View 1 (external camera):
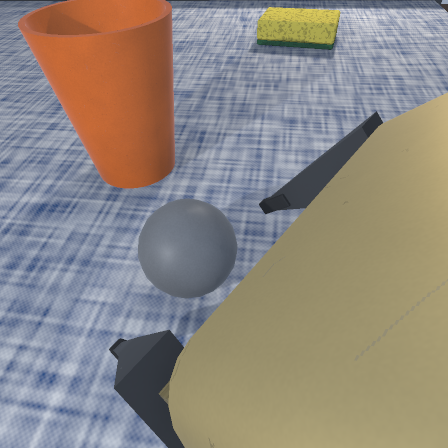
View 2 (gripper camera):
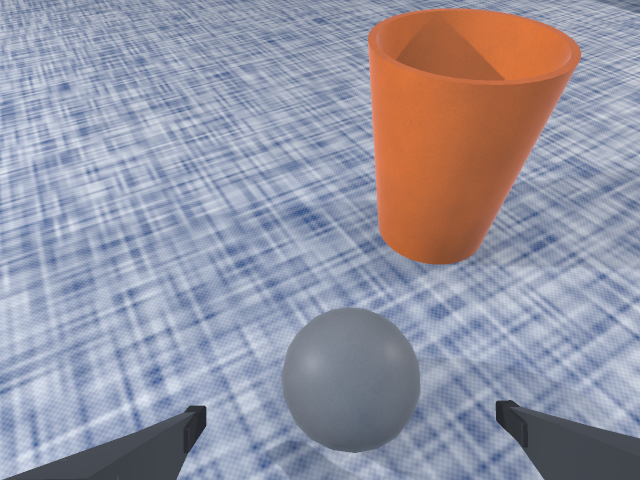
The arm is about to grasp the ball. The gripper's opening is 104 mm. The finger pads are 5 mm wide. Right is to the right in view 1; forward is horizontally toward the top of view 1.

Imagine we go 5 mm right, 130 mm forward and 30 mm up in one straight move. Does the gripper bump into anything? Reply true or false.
true
